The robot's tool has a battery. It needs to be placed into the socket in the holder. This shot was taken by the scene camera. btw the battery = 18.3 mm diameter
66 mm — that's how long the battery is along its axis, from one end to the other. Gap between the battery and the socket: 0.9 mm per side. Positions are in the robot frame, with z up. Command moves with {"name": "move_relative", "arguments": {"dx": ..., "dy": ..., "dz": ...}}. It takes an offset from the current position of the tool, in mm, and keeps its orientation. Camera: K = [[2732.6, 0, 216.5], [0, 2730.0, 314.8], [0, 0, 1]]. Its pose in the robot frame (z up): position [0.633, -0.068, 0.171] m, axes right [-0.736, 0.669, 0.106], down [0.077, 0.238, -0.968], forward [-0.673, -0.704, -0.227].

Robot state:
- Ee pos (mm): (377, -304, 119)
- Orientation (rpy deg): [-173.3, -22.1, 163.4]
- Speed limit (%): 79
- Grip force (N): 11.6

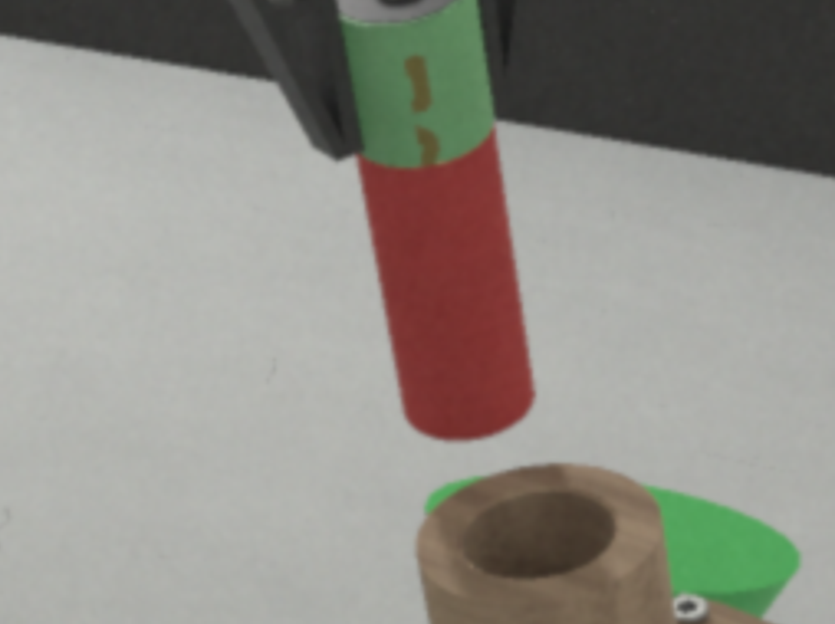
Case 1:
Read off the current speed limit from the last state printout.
79%
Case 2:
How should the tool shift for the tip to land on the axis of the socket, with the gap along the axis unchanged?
{"name": "move_relative", "arguments": {"dx": 12, "dy": 23, "dz": -5}}
